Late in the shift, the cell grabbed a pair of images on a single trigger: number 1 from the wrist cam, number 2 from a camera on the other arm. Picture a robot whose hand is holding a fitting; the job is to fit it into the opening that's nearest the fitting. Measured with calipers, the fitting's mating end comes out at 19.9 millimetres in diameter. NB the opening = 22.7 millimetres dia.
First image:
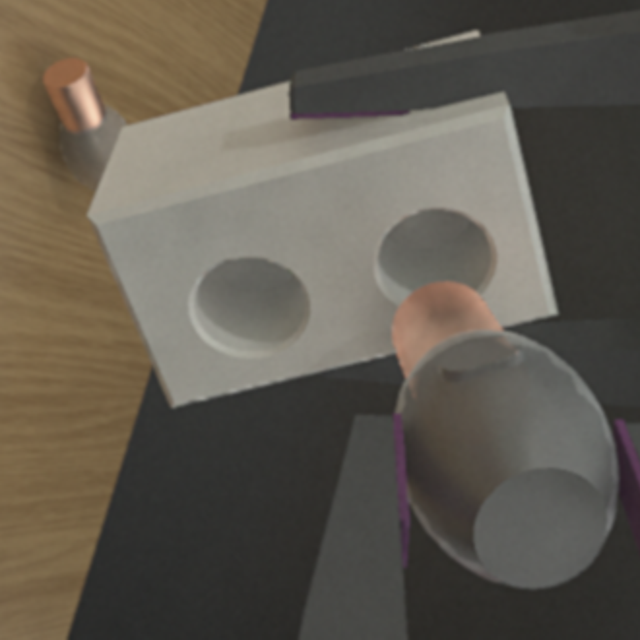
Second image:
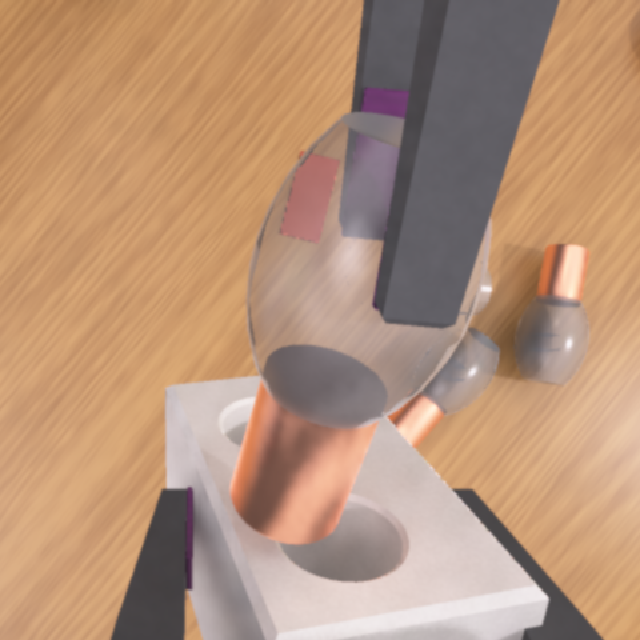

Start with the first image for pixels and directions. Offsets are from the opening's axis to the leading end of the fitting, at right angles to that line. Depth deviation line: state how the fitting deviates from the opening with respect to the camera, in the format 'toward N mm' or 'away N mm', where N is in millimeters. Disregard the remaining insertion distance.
away 10.6 mm

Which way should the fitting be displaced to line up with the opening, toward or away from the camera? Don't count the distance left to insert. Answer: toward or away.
toward

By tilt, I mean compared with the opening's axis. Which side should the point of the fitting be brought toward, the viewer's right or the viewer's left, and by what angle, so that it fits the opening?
The viewer's right, 7°

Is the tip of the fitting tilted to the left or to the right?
The tip is tilted to the left.

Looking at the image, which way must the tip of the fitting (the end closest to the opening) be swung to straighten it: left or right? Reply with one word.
right

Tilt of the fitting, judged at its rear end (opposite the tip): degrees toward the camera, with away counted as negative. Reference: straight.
10°
